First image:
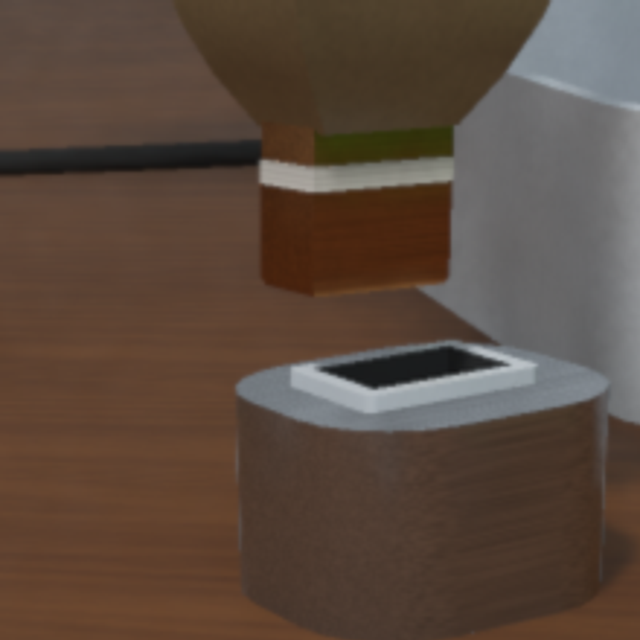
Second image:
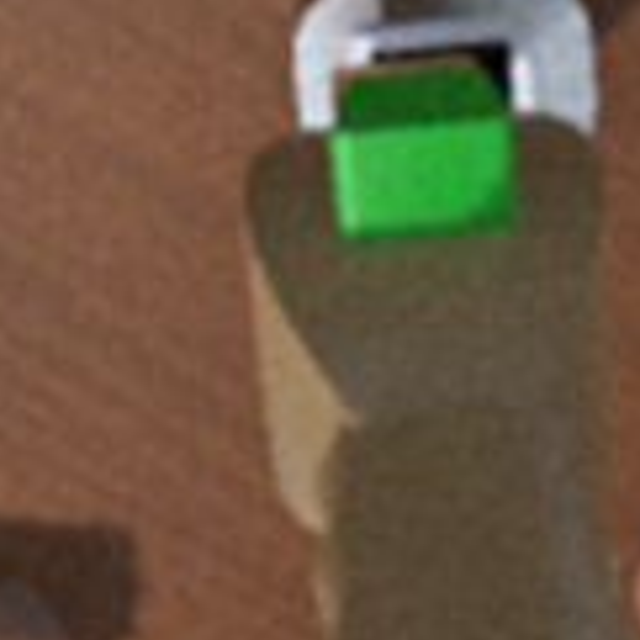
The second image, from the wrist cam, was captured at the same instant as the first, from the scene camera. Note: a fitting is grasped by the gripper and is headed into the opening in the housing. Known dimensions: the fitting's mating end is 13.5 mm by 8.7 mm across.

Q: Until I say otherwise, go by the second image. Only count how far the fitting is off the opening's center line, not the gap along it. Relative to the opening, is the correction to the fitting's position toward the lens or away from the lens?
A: Away from the lens
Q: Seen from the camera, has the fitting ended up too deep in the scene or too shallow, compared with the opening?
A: Too shallow
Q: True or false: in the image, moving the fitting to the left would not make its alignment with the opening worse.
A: False
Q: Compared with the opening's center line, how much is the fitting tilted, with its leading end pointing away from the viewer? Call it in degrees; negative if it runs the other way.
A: 2
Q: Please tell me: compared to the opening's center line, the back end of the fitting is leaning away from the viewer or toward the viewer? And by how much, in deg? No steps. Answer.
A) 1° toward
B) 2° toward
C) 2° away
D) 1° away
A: B
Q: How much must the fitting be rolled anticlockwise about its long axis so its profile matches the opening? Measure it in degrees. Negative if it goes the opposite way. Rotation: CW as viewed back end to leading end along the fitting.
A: 2
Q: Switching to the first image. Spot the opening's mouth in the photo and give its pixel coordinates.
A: [412, 366]
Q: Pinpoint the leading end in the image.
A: [354, 284]
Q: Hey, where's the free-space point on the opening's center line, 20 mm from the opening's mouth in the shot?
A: [414, 130]
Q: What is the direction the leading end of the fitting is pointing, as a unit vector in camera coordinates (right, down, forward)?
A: [0.03, 0.94, 0.33]
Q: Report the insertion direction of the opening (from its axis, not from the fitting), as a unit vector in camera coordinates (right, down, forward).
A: [0.05, 0.93, 0.37]
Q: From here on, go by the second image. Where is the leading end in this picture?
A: [404, 99]
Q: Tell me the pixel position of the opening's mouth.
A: [442, 87]
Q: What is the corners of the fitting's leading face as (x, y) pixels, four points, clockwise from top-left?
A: [333, 66], [468, 54], [473, 131], [340, 143]
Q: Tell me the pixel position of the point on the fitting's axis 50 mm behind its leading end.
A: [452, 462]
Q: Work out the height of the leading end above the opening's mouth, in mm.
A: 7 mm
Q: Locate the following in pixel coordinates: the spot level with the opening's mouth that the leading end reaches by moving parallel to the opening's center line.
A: [402, 61]
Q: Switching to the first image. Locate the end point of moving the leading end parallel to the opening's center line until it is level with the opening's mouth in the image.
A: [354, 366]
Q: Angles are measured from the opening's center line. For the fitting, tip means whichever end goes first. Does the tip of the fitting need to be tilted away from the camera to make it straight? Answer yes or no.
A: yes
